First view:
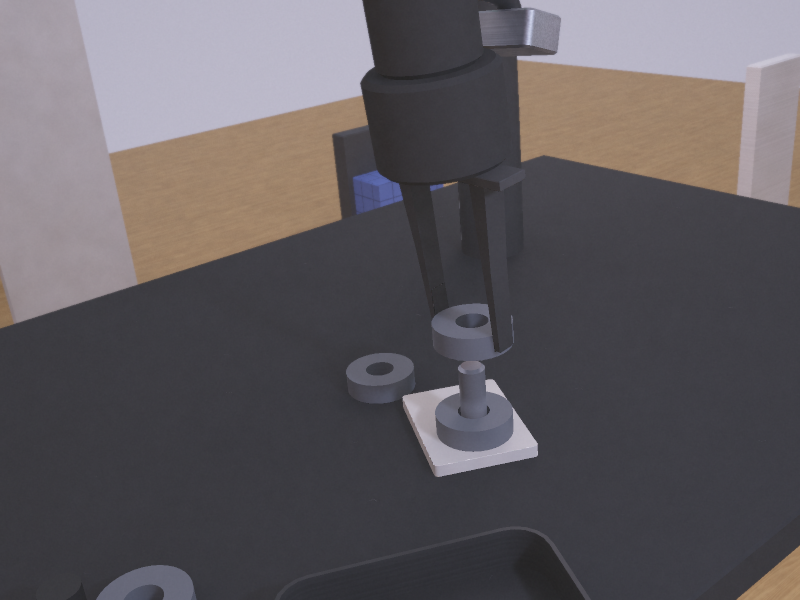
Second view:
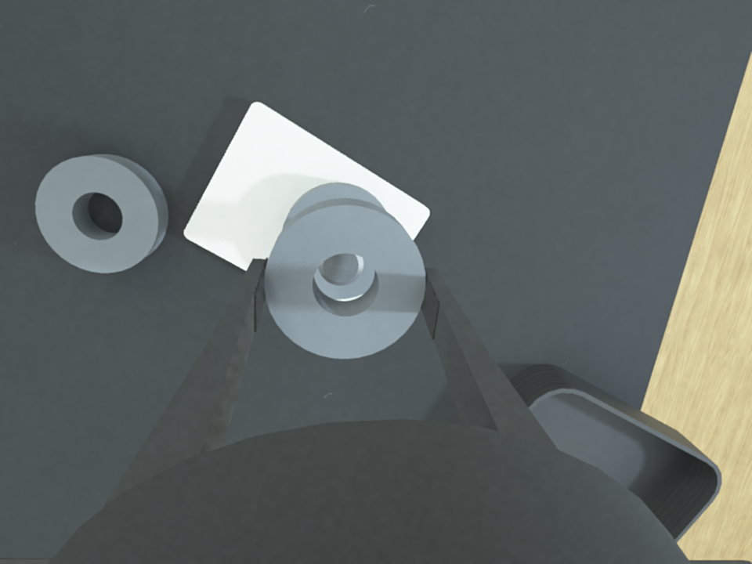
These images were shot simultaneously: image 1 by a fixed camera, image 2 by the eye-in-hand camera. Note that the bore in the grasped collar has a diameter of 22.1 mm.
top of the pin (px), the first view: [471, 365]
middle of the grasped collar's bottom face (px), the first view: [473, 342]
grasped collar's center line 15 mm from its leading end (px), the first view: [472, 322]
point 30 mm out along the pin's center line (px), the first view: [468, 325]
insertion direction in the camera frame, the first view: [0.08, 0.91, 0.41]
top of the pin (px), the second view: [340, 265]
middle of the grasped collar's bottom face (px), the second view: [344, 272]
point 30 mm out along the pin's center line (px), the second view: [342, 289]
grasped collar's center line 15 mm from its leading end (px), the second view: [345, 284]
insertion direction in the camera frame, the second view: [-0.07, -0.30, 0.95]
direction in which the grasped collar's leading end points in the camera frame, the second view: [-0.07, -0.30, 0.95]
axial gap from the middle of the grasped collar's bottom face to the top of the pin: 16.8 mm
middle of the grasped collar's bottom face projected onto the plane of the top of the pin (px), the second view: [343, 260]
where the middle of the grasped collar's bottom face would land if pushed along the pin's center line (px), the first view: [474, 364]
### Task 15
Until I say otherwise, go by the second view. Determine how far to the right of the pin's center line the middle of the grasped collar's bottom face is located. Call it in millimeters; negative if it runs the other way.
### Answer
1.1
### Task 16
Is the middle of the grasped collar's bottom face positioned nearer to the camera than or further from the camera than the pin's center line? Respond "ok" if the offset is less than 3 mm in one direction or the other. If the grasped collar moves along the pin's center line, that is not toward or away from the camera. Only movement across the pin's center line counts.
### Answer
ok
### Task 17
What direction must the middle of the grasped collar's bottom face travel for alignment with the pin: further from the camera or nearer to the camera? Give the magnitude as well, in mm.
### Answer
further, 2.1 mm
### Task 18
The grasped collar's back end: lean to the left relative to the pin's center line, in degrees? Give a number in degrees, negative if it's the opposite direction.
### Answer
0
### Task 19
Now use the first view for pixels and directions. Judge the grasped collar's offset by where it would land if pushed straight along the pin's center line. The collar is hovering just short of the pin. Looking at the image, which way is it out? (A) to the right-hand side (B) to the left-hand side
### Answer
A
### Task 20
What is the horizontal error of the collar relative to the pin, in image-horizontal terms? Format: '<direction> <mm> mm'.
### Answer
right 2.1 mm
